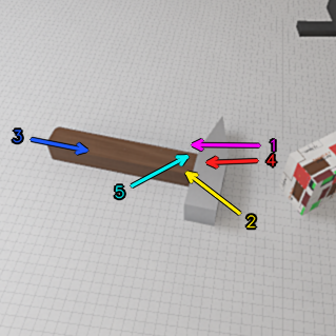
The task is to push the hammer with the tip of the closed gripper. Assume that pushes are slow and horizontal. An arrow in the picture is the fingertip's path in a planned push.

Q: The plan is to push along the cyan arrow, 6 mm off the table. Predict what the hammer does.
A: It slides, and turns clockwise by about 45° (seen from above).
